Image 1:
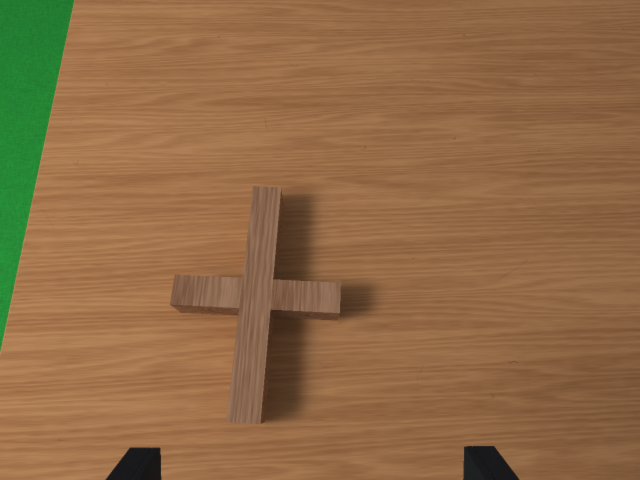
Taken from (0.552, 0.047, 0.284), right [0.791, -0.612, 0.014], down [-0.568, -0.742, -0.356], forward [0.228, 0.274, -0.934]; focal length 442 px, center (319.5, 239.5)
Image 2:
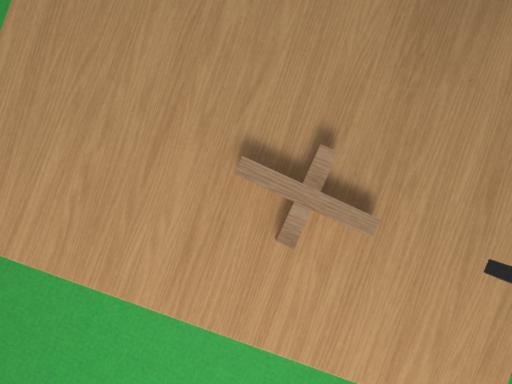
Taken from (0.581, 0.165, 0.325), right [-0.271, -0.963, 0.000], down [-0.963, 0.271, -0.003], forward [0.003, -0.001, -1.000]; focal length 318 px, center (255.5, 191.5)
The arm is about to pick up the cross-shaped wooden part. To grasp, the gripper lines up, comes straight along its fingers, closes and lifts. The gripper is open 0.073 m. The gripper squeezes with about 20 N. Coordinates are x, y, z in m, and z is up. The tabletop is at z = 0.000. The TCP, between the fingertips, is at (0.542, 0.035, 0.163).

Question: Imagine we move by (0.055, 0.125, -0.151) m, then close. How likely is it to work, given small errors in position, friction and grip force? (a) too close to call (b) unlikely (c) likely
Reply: c

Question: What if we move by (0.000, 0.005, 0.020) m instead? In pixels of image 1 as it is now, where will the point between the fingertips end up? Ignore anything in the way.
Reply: (298, 472)
